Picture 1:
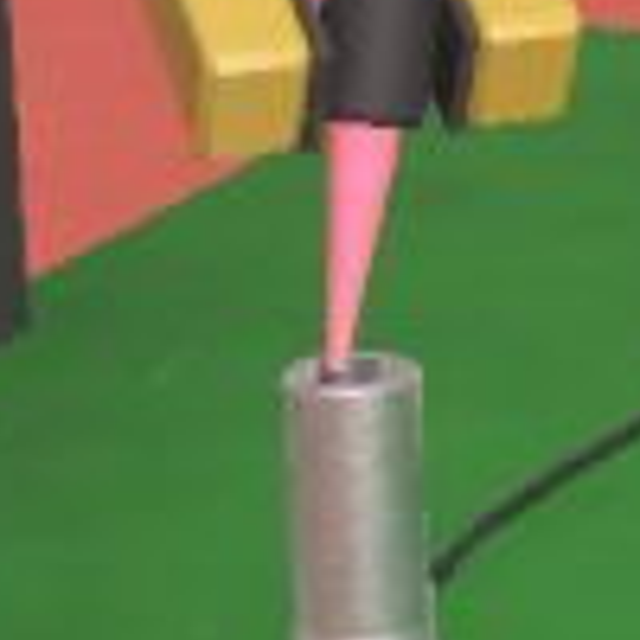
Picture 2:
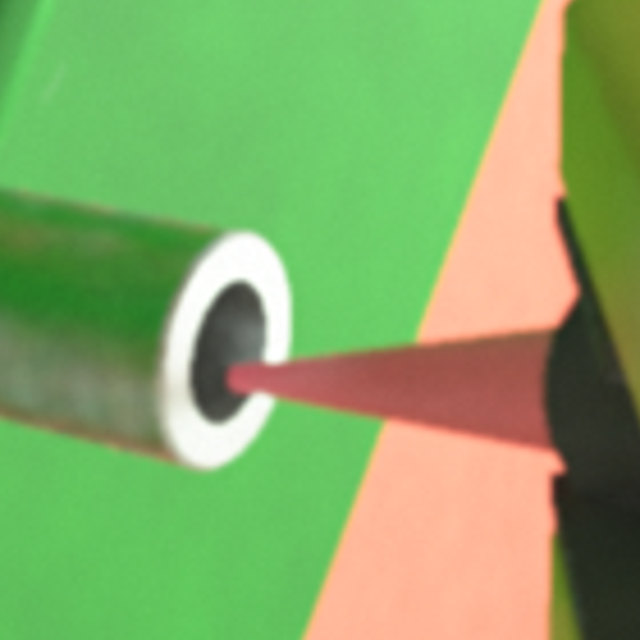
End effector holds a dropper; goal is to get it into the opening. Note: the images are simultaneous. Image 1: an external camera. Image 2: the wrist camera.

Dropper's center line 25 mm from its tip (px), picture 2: (586, 390)
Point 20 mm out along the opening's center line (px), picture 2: (531, 418)
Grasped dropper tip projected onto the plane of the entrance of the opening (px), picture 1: (336, 373)
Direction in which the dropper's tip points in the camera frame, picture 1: [-0.12, 0.99, 0.01]
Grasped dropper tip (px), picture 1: (335, 370)
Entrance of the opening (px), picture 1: (350, 370)
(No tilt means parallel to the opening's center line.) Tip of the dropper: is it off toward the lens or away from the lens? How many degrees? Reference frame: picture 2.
Away from the lens, 12°
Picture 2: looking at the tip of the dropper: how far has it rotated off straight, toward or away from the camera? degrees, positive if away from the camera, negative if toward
+12°
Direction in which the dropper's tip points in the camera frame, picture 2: [-0.77, 0.09, 0.63]
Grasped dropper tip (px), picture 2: (236, 378)
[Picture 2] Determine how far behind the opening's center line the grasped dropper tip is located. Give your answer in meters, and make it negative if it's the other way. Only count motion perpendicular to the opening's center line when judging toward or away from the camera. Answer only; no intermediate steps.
0.001
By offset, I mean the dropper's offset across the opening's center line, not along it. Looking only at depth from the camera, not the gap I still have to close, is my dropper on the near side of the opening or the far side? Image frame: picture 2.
It's on the far side.
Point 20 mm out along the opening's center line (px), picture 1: (341, 182)
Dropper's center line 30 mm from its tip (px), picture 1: (371, 80)
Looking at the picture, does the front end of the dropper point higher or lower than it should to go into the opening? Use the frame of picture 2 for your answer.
lower
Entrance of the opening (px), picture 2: (229, 351)
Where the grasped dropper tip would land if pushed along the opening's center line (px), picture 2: (232, 376)
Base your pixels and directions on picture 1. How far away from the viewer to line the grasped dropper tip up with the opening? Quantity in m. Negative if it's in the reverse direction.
0.001
